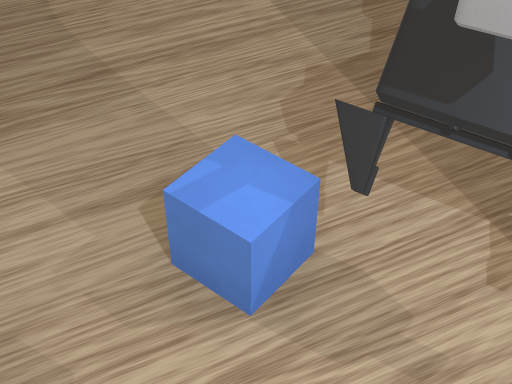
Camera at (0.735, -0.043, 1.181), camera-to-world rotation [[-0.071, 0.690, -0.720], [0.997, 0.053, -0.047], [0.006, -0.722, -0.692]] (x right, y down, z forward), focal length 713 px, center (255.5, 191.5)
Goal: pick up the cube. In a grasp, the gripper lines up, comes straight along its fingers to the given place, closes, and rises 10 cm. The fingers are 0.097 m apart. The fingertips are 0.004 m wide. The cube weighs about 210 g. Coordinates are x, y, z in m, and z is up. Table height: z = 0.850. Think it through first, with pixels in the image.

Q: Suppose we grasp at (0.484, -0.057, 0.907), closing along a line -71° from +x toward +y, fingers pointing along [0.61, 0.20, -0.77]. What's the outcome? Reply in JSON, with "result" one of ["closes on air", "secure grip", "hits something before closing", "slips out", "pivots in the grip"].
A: Open fingertips: (167, 255) and (347, 221)
Their height above the table: 0.057 m
Way in: clear.
The fingers overlap it by 0.008 m from their tips.
They meet a corner or a slope.
That's too steep for friction to hold.
Answer: {"result": "slips out"}
